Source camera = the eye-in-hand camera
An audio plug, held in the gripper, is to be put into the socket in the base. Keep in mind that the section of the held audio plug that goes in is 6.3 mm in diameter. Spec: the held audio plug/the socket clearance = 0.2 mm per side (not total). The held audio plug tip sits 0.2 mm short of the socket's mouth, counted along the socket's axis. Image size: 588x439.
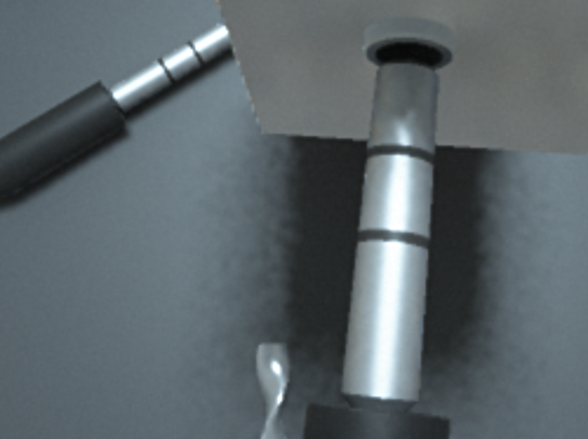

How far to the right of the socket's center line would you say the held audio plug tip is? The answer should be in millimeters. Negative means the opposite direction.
0
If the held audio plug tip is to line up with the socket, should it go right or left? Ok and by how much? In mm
0 mm
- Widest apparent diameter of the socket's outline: 69 px
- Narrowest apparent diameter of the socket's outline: 27 px
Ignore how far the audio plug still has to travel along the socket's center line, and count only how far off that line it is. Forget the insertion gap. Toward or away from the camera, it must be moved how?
Toward the camera
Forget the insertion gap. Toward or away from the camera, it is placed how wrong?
Too far away from the camera
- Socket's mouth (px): (408, 55)
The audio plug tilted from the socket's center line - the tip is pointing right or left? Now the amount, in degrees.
2.3° right
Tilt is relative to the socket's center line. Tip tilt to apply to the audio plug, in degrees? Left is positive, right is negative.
+2.3°
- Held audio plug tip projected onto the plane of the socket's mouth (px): (408, 64)
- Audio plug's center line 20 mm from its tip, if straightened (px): (399, 279)
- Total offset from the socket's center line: 2 mm
